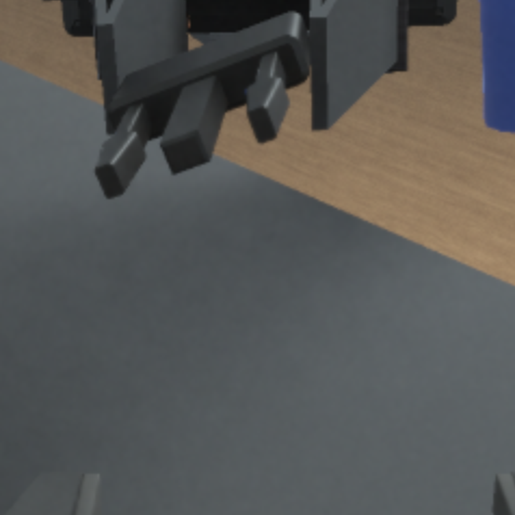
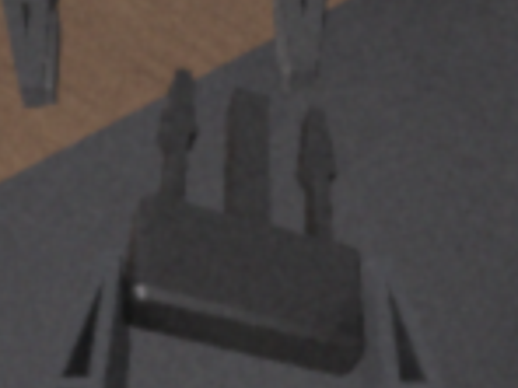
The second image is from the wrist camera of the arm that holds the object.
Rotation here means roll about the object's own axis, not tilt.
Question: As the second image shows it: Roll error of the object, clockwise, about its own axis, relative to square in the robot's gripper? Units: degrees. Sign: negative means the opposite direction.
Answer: 19
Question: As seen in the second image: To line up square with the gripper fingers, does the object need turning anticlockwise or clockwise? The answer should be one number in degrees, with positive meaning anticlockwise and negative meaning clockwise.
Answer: 19
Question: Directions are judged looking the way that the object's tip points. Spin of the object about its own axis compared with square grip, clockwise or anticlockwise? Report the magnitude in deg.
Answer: 19 degrees clockwise
